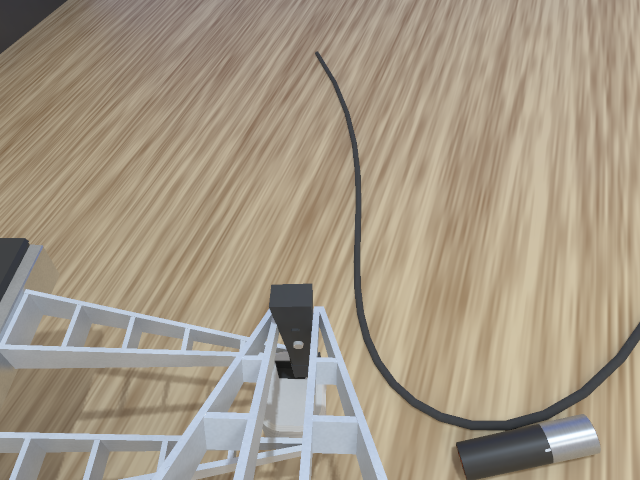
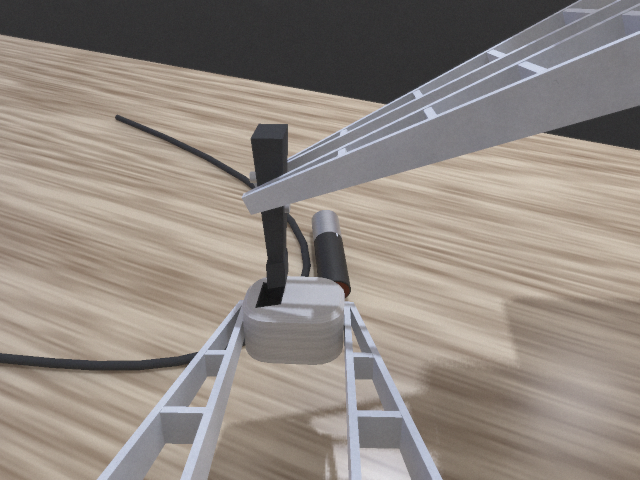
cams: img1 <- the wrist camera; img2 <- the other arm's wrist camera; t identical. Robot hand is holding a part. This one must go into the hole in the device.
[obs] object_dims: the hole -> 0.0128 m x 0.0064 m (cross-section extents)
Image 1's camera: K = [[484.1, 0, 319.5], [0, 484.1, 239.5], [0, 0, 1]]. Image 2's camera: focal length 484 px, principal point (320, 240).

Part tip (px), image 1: (306, 370)
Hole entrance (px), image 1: (292, 369)
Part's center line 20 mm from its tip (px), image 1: (300, 341)
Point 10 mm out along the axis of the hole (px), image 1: (290, 355)
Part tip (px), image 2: (278, 278)
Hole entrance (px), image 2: (271, 294)
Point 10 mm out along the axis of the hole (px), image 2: (269, 265)
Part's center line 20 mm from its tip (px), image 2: (275, 219)
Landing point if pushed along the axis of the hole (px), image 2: (279, 285)
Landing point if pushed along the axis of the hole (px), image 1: (306, 374)
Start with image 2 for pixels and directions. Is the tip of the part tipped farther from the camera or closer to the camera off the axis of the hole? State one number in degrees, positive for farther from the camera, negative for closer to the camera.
3
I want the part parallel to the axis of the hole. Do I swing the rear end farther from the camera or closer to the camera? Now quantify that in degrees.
3° farther
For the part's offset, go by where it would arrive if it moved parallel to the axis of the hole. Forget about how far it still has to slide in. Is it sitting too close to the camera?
No
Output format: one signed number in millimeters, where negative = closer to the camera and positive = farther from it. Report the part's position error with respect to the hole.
5
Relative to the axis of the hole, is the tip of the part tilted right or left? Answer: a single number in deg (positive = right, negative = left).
1
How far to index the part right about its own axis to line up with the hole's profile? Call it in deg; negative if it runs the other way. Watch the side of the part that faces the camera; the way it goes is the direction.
0
